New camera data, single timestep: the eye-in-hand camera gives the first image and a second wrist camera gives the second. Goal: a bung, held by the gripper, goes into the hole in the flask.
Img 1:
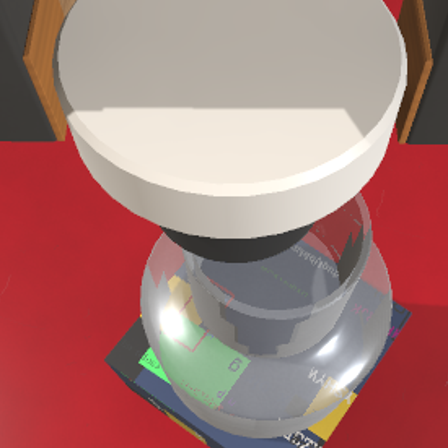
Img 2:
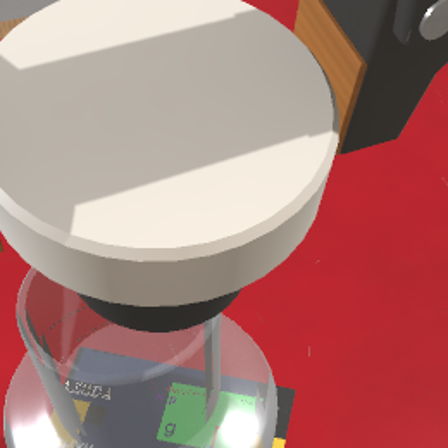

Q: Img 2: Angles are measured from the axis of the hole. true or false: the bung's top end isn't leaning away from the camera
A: true

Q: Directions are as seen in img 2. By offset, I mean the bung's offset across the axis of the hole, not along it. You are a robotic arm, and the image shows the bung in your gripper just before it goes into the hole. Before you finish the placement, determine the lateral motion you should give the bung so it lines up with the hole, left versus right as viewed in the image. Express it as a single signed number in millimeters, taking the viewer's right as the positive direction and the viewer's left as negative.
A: -8.1 mm

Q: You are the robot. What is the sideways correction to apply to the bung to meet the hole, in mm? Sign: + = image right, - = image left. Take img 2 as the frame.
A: -8.1 mm

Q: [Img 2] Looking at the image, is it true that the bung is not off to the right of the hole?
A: No

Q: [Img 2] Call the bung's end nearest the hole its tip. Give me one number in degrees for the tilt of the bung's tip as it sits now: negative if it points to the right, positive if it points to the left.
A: +2°
